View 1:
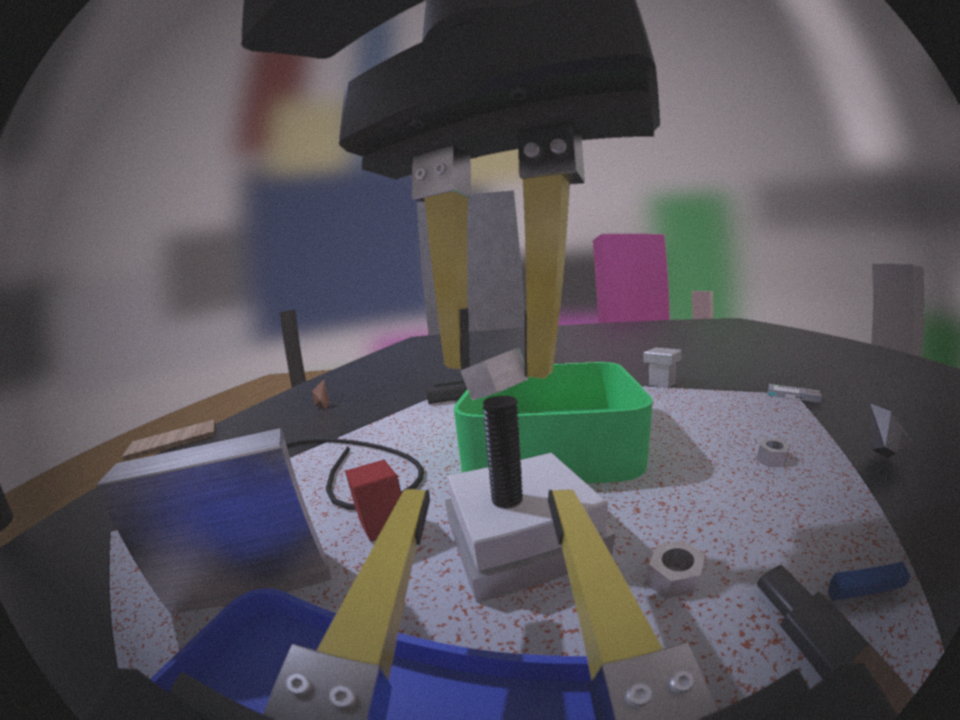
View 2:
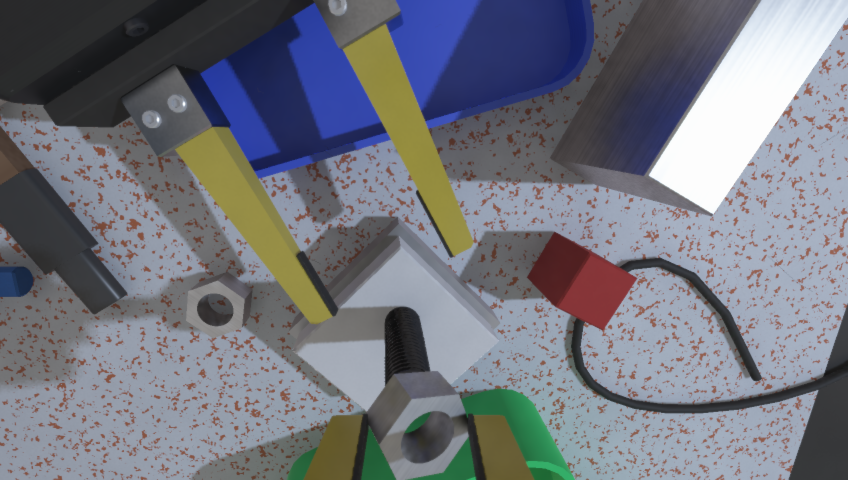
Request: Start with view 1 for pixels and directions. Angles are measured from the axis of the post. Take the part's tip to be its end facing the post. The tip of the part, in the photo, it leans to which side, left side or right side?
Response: right

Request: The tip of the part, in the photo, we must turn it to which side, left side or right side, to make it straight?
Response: left

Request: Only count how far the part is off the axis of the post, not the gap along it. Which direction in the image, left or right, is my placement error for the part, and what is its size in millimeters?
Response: Right, 1.2 mm

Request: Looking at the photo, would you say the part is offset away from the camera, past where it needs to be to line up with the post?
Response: Yes

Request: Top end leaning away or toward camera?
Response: away

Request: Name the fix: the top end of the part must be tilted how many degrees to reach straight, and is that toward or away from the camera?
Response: 11 degrees toward the camera

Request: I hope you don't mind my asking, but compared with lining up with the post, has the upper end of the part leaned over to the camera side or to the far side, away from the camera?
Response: Far side
